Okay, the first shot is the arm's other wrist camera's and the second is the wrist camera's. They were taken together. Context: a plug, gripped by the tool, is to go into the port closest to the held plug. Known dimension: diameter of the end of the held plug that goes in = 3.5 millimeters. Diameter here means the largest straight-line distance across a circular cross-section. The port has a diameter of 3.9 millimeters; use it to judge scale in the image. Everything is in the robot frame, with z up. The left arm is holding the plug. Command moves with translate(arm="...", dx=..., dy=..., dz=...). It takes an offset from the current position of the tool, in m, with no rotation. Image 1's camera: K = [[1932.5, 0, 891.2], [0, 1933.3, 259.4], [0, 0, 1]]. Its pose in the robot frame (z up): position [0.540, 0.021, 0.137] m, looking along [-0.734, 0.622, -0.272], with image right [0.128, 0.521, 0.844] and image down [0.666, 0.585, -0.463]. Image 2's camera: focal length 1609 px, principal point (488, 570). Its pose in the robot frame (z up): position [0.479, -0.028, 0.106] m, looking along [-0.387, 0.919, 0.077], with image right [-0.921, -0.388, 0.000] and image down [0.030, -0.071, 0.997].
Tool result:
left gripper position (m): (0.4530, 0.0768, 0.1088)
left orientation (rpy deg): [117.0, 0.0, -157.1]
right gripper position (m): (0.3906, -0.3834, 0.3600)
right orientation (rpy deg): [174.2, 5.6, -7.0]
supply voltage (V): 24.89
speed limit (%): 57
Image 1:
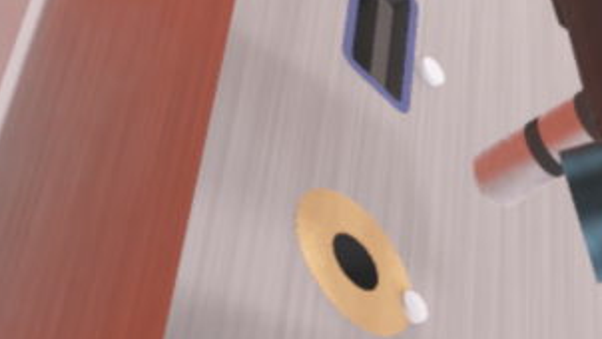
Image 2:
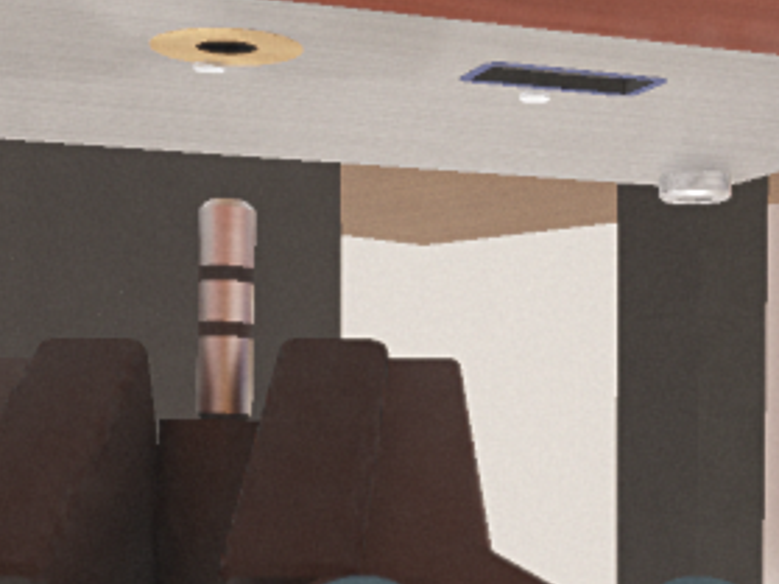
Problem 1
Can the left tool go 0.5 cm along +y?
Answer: translate(arm="left", dx=0.0000, dy=0.0050, dz=0.0000)

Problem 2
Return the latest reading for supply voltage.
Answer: 24.89 V
